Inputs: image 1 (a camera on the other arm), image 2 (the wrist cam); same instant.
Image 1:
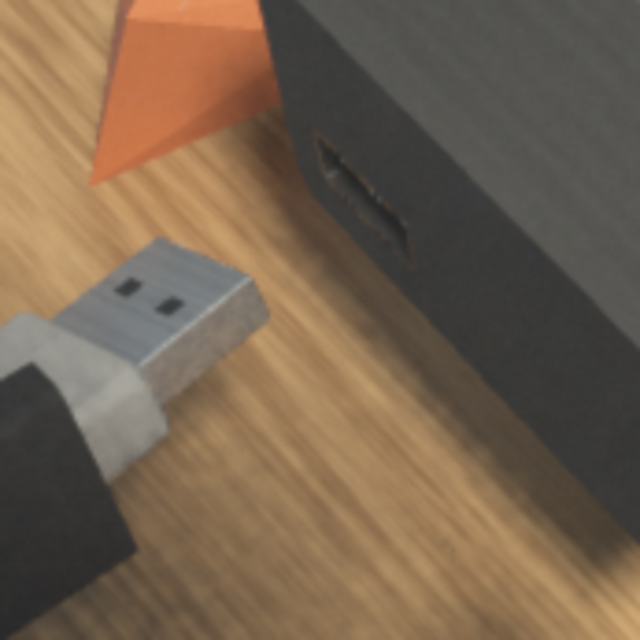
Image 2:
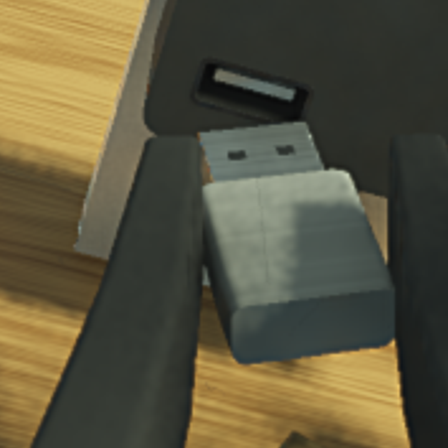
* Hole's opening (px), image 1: [364, 200]
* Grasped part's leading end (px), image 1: [215, 275]
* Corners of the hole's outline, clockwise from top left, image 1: [316, 133], [405, 225], [413, 267], [326, 175]
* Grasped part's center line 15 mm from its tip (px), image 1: [67, 393]
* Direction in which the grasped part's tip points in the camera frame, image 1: [0.62, -0.61, 0.50]
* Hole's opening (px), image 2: [252, 94]
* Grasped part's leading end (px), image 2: [252, 143]
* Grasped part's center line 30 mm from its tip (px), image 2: [308, 306]
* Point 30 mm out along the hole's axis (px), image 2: [246, 230]
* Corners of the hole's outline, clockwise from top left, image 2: [206, 61], [309, 89], [296, 127], [194, 99]
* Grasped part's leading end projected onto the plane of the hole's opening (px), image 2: [254, 87]
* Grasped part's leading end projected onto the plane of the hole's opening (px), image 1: [362, 191]
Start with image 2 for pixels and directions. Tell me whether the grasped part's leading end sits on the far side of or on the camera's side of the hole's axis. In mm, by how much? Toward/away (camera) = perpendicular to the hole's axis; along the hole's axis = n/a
Camera's side, 1 mm
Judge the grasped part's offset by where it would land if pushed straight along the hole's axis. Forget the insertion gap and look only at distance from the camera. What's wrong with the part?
Too close to the camera.
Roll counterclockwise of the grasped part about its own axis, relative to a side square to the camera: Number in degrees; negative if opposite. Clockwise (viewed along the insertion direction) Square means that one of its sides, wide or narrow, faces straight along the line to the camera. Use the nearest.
-15
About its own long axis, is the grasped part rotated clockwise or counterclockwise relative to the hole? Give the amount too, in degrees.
Counterclockwise, 18°
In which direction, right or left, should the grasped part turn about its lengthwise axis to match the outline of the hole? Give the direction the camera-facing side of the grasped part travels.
Right
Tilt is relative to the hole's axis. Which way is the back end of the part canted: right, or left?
It's canted right.
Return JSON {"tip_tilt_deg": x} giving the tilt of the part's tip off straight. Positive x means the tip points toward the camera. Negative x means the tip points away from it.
{"tip_tilt_deg": 2}
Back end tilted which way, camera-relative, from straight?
Away from the camera.
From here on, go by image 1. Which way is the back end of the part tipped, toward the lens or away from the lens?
Toward the lens
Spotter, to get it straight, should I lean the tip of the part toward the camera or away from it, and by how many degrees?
Toward the camera, 8°
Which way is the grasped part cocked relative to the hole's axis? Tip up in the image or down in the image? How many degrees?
Up, 8°
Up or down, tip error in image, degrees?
Up 8°
